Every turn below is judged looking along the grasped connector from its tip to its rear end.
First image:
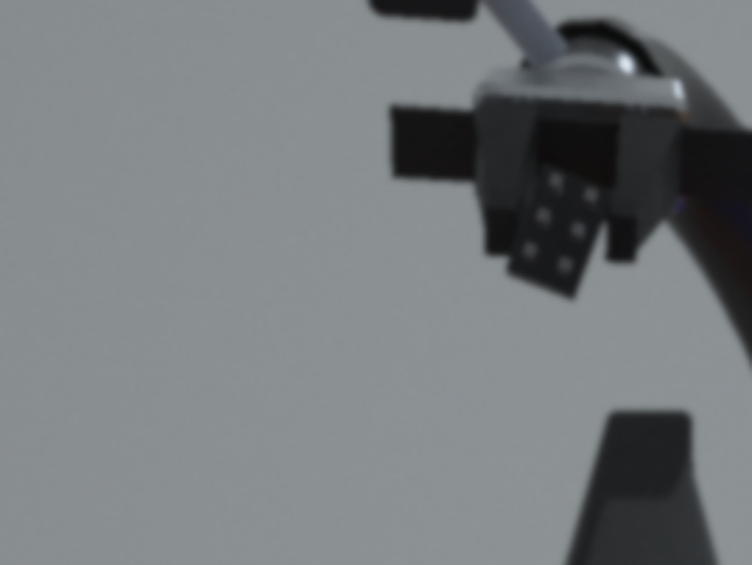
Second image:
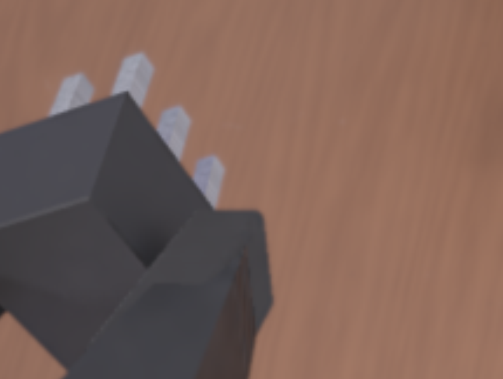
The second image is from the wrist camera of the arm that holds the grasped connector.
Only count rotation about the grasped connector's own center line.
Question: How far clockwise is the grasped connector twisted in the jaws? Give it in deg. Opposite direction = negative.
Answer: 18.4

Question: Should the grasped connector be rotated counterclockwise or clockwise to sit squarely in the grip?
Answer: counterclockwise
